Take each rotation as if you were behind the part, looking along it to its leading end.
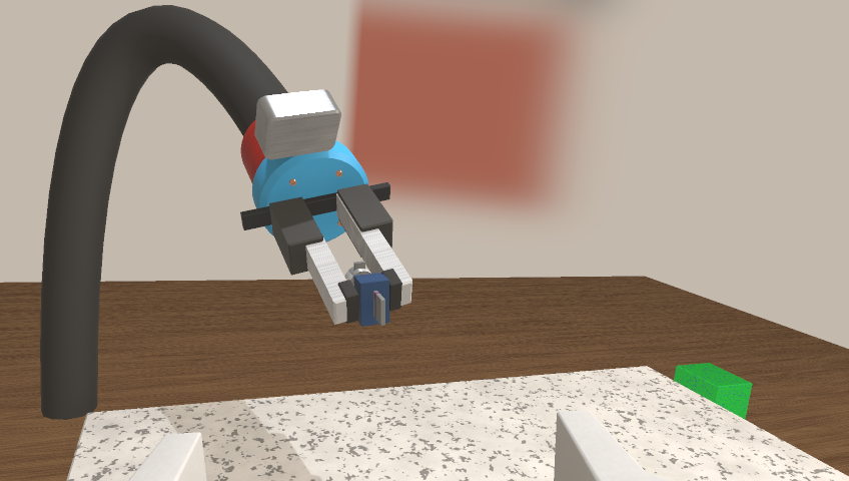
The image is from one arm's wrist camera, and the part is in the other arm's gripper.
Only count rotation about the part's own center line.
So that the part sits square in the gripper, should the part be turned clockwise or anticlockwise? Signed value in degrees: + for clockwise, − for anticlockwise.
+7

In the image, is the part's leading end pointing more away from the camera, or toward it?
Toward

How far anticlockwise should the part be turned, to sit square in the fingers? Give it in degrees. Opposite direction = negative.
-7
